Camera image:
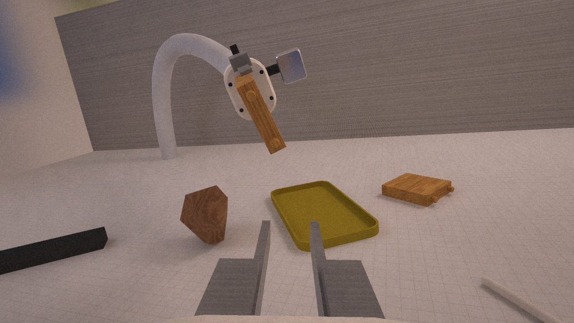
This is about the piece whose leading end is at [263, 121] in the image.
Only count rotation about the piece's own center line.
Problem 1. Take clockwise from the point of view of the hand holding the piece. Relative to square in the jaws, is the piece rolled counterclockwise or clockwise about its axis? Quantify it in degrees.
5° clockwise

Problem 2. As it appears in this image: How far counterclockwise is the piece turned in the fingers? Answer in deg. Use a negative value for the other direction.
5
